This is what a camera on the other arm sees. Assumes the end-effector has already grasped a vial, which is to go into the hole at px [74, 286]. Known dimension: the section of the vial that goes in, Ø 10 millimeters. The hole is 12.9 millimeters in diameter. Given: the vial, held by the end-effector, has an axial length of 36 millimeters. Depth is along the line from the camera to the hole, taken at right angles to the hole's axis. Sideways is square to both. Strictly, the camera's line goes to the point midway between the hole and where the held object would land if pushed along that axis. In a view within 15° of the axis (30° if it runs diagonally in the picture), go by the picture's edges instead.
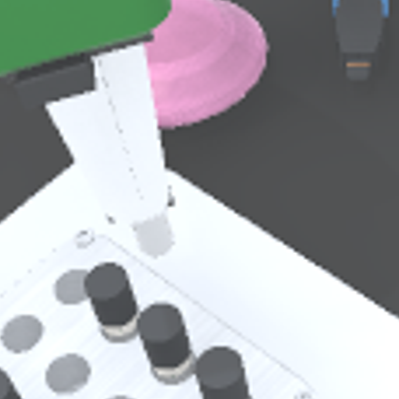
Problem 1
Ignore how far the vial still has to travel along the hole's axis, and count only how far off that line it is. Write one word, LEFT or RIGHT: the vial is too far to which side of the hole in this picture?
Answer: RIGHT

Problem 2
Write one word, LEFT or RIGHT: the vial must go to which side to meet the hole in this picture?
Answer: LEFT

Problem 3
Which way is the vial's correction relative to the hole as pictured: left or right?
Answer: Left
